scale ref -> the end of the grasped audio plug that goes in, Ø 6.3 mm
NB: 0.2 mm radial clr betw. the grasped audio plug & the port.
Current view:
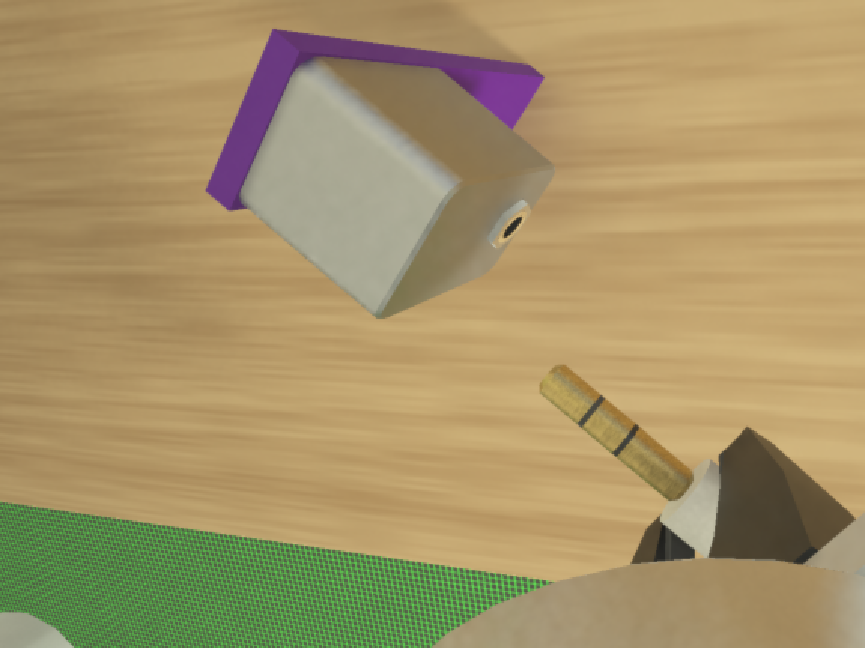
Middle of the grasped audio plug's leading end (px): (547, 375)
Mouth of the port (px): (512, 226)
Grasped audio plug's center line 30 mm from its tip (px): (685, 489)
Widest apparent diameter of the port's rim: 28 px
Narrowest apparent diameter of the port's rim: 8 px
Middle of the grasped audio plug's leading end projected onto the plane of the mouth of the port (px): (393, 244)

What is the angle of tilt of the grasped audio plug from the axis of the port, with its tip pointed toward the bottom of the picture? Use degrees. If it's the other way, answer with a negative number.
1

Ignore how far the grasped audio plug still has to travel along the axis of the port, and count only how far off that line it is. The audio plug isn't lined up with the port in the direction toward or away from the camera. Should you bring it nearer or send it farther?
Farther
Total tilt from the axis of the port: 1 deg
